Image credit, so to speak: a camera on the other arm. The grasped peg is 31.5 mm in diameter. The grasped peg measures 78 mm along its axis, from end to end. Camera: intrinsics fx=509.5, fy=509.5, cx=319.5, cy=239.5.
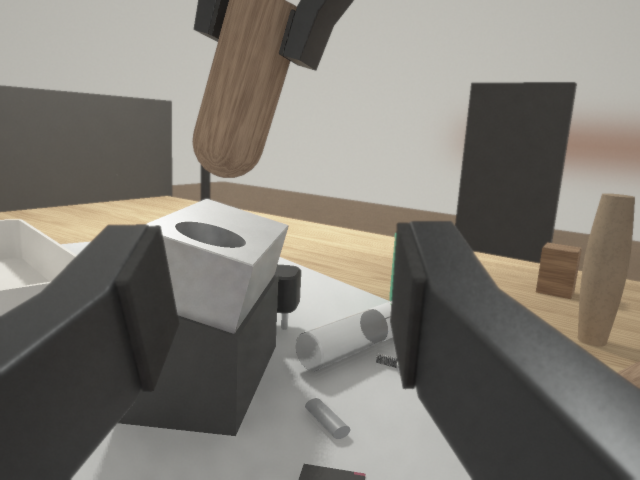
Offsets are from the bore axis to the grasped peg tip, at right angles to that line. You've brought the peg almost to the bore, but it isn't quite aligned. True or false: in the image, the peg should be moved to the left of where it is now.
False
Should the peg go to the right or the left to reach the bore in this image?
The right
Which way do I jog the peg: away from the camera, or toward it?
toward
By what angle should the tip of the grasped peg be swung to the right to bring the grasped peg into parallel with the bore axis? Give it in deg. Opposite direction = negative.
1.6
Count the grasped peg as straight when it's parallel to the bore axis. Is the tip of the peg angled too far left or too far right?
Too far left
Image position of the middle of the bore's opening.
(211, 234)
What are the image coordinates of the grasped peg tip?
(218, 175)
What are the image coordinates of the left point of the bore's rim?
(175, 225)
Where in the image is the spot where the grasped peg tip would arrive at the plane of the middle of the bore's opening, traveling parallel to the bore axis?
(204, 230)
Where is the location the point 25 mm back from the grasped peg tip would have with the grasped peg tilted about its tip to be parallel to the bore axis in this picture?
(232, 121)
